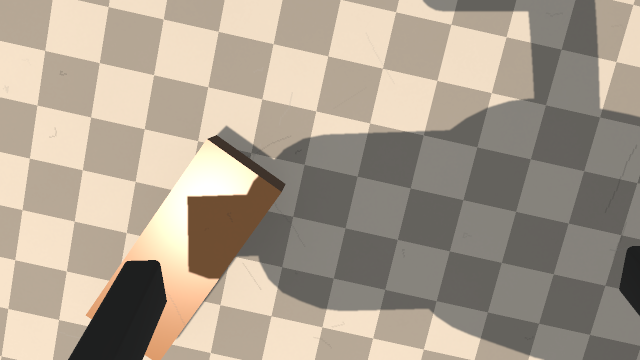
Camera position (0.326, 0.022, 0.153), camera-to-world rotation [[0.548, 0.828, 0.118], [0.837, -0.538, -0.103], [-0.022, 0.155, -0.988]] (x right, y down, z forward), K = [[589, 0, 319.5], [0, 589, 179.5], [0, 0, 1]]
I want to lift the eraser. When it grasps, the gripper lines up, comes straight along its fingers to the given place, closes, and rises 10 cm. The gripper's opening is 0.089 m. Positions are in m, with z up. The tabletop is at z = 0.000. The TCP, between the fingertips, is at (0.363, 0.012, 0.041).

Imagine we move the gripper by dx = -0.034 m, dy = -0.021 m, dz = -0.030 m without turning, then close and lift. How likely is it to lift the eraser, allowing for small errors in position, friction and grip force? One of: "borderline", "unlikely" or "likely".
borderline

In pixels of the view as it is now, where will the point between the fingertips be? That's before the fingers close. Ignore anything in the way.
(231, 168)
